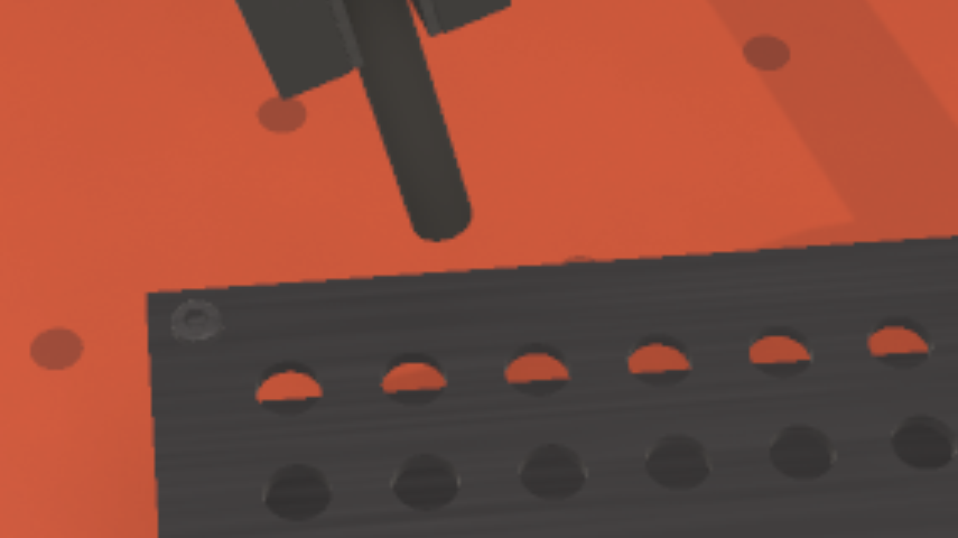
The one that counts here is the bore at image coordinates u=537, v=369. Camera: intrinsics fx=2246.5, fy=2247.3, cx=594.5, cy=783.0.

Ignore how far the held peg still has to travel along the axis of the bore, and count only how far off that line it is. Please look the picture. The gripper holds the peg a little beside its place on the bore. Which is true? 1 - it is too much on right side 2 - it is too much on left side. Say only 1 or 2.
2
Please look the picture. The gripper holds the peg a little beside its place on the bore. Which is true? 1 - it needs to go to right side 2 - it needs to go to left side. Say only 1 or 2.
1
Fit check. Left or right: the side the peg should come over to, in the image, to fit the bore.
Right
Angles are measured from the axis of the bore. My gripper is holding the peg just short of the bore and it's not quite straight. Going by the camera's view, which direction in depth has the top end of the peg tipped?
Away from the camera
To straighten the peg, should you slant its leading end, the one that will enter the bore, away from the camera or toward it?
away
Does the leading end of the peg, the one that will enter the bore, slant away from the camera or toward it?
toward
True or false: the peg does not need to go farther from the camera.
True
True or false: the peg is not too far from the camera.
False
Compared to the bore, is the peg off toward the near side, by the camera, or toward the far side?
Toward the far side, 13.6 mm.
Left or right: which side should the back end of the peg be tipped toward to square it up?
Right
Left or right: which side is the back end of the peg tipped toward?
Left
